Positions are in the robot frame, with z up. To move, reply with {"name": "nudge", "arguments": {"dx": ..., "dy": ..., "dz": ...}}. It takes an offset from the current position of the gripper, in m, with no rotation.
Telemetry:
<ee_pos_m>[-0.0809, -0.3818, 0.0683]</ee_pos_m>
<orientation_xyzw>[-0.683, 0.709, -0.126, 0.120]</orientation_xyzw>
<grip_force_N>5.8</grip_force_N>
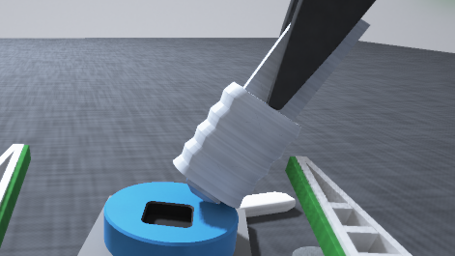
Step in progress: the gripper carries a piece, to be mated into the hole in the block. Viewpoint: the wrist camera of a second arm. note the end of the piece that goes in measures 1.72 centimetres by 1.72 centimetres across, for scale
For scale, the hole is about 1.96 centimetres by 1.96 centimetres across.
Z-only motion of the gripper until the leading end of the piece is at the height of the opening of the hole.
{"name": "nudge", "arguments": {"dx": 0.0000, "dy": 0.0000, "dz": -0.0038}}
